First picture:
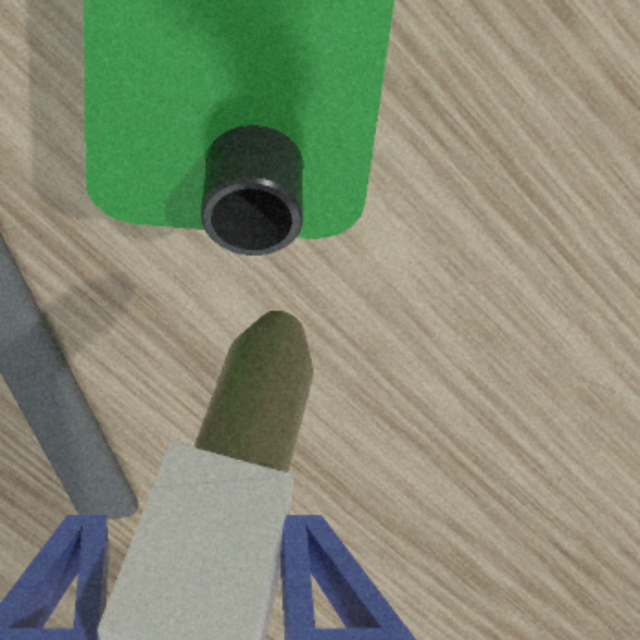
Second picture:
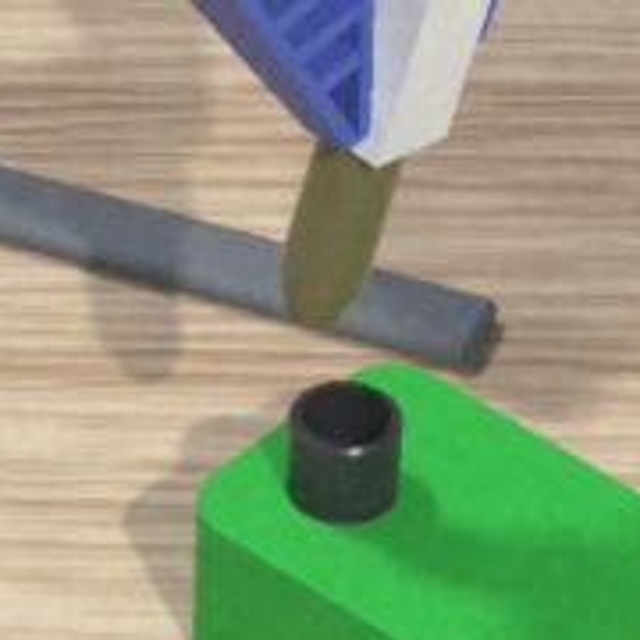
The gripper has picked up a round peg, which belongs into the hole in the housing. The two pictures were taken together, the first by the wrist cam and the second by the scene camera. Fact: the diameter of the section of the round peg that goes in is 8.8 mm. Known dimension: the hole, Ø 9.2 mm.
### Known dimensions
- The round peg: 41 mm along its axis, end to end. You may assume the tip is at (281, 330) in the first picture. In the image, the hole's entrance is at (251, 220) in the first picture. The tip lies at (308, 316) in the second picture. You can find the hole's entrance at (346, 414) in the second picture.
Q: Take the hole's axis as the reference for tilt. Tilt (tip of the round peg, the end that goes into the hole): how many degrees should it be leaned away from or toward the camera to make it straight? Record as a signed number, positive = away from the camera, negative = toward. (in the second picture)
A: 5.0°
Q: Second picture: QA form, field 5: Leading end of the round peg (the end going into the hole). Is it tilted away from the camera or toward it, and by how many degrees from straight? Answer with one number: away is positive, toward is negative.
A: -5.0°
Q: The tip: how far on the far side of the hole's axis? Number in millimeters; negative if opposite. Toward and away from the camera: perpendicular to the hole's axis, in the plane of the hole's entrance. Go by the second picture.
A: -1.3
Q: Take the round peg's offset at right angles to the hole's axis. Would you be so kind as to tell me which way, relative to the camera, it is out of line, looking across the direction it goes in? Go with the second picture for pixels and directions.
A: Toward the camera
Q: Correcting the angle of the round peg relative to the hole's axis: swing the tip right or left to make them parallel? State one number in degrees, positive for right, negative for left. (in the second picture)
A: 12.4
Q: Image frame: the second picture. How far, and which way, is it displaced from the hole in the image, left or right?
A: 4.3 mm left
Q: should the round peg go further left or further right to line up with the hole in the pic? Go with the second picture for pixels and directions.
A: further right
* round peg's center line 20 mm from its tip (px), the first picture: (234, 480)
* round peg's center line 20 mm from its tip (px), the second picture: (361, 146)
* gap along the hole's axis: 13.3 mm
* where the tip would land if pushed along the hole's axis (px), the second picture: (303, 420)
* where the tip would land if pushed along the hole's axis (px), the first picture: (282, 239)
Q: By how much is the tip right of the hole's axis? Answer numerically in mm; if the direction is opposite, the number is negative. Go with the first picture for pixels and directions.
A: 3.6
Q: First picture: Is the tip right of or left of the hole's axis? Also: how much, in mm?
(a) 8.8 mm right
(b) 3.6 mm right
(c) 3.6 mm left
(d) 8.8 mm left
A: b
